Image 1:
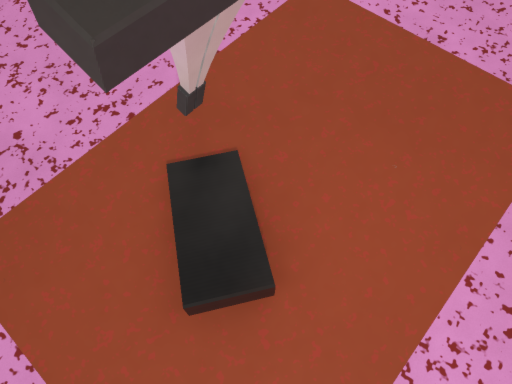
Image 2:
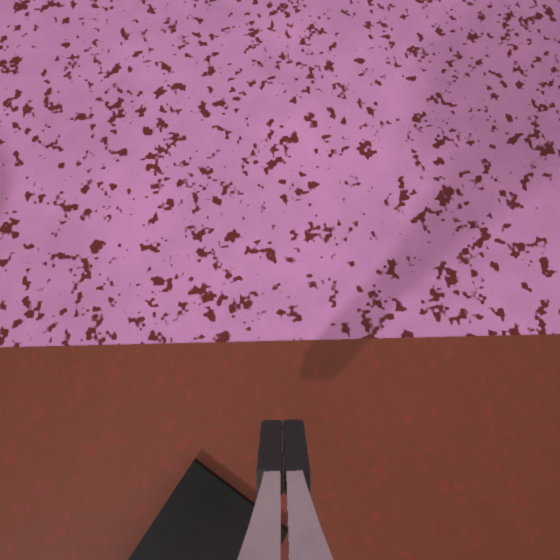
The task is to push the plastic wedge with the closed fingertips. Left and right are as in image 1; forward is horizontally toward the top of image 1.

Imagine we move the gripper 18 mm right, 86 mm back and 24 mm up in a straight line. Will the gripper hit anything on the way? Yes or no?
No
